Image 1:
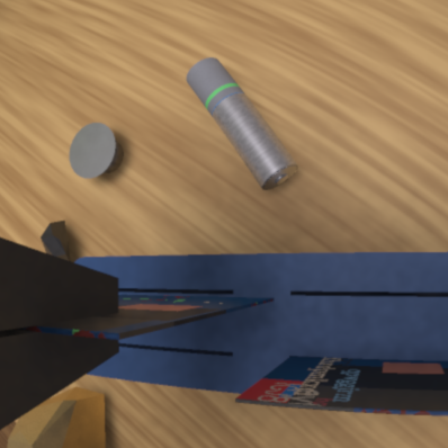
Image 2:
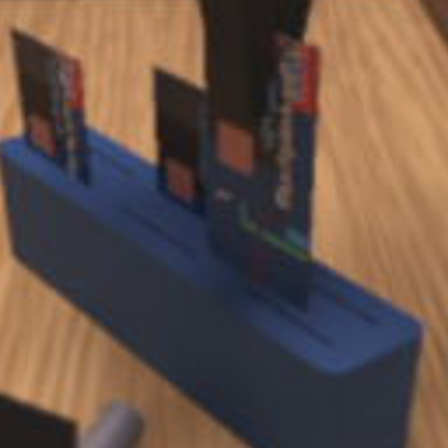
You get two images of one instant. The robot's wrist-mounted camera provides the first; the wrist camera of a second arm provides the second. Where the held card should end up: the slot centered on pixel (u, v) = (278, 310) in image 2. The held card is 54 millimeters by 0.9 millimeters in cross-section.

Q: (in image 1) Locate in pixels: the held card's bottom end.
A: [193, 297]
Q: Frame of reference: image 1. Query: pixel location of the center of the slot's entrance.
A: [159, 290]
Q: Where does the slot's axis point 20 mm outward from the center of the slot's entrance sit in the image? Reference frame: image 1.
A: [128, 293]
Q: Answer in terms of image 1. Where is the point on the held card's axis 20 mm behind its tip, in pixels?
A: [164, 301]
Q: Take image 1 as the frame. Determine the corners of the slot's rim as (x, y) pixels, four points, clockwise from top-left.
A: [97, 287], [230, 290], [230, 294], [97, 291]
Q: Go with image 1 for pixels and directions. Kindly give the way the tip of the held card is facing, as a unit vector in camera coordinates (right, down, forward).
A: [0.42, 0.00, 0.91]
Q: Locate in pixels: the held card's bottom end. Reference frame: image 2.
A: [255, 280]
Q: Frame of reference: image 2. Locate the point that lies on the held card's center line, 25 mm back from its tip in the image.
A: [256, 214]
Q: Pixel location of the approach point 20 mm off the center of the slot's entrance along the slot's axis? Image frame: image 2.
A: [280, 258]
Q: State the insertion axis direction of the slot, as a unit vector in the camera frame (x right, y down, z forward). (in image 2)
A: [0.00, 0.77, 0.64]
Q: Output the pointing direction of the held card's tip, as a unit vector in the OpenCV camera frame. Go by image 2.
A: [0.01, 0.78, 0.63]
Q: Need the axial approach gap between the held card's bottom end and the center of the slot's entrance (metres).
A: 0.0043 m
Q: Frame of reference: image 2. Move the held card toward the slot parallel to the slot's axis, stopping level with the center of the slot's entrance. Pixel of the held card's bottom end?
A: [255, 290]
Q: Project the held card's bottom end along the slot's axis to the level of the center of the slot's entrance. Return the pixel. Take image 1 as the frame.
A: [198, 297]
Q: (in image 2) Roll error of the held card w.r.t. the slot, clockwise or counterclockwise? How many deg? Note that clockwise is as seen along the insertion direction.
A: 0.0°
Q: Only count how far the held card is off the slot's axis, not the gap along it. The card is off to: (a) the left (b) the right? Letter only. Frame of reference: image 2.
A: a
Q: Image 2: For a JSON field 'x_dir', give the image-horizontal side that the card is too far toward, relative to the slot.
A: left
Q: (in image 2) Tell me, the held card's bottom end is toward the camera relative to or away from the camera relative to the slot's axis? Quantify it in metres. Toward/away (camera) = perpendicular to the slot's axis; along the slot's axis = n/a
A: Away, 0.0124 m
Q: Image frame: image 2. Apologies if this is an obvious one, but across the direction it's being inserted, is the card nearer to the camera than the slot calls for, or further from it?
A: further
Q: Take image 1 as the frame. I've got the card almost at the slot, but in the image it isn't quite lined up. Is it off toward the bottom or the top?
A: bottom
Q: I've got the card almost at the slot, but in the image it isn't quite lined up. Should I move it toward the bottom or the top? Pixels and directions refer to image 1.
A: top
